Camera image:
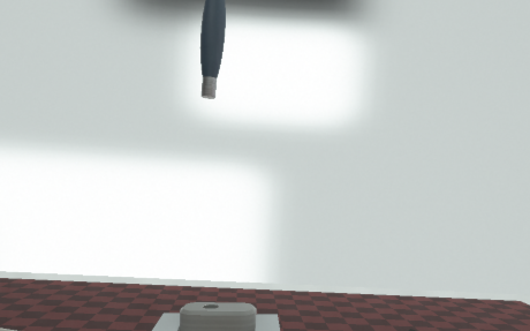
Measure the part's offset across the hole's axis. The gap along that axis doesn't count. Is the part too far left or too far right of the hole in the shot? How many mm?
Left, 1 mm

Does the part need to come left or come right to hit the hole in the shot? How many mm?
Right, 1 mm

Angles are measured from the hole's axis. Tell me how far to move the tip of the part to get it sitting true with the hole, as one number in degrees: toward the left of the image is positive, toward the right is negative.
-4°

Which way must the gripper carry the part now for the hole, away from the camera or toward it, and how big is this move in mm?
Away from the camera, 5 mm.

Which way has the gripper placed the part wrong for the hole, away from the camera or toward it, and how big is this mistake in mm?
Toward the camera, 5 mm.

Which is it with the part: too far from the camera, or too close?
Too close to the camera, 5 mm.
